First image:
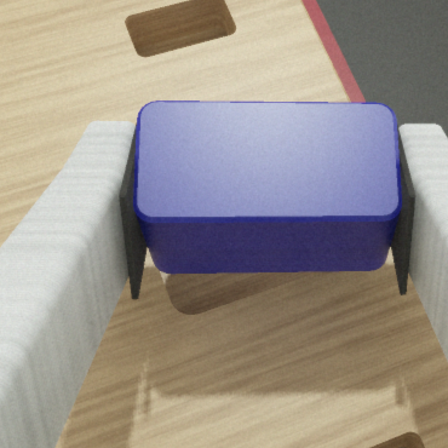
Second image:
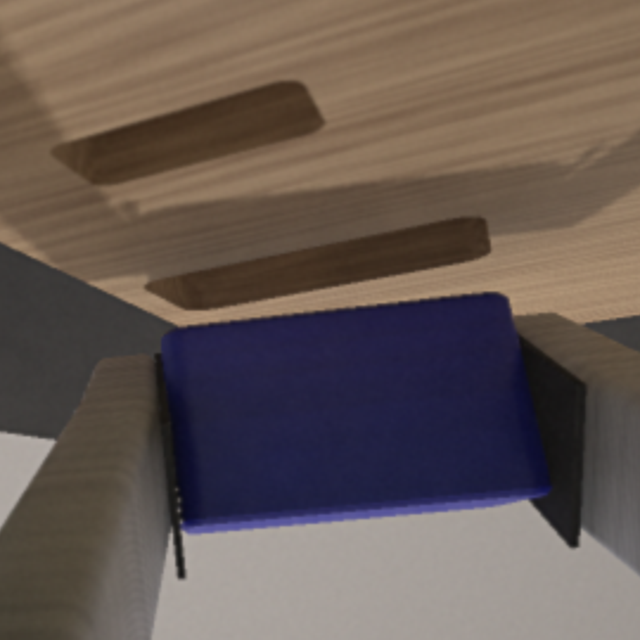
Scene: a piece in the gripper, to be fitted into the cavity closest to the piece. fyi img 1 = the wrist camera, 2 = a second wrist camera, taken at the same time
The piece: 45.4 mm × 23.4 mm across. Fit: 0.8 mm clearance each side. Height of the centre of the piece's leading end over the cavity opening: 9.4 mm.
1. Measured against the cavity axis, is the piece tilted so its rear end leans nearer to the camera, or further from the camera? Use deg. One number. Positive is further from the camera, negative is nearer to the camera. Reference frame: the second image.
-3
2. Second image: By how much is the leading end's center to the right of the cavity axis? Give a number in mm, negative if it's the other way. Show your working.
Leading end at [321, 330], cavity at [315, 270]
Gap along the axis ≈ 9.4 mm
Pushed straight in, it lands at [312, 267]
Its miss has a component of 2.4 px to the left
Scale that way ≈ 7.16 px/mm
Offset = 2.4 / 7.16 = 0.3 mm
Answer: -0.3
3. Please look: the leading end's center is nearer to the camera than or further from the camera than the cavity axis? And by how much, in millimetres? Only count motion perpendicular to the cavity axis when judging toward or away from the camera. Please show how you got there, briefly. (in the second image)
The second image: leading end at [321, 330], cavity at [315, 270]
The first image: leading end at [271, 218], cavity at [268, 231]
Let g be the gap along the axis, d the offset away from the second image's camera, and s the offset to the right in the second image
s ≈ -0.3 mm
In the second image it looks 8.6 mm out along the axis: 0.97 g + 0.25 d = 8.6
In the first image it looks 2.4 mm out along the axis: 0.45 g + 0.88 d - 0.15 s = 2.4
Solving: g = 9.4 mm, d = -2.1 mm
Answer: Nearer, 2.1 mm
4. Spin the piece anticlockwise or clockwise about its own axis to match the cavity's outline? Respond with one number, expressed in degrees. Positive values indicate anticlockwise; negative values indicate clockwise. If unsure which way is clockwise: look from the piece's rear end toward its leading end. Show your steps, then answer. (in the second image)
Across its leading end, its midline runs from [166, 348] to [480, 313]
Matched to the cavity, that would run from [176, 359] to [488, 298]
So it's rolled about 20° clockwise
Answer: 20
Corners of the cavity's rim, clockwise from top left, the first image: [139, 215], [348, 150], [394, 245], [178, 321]
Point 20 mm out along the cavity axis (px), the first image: [267, 183]
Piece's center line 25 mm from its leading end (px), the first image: [269, 160]
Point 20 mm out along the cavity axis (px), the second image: [334, 406]
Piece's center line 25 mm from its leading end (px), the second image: [350, 509]
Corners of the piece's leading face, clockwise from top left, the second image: [165, 327], [507, 289], [458, 333], [167, 365]
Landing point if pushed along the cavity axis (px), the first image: [271, 239]
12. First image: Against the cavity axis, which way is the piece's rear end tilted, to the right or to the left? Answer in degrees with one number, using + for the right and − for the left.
0
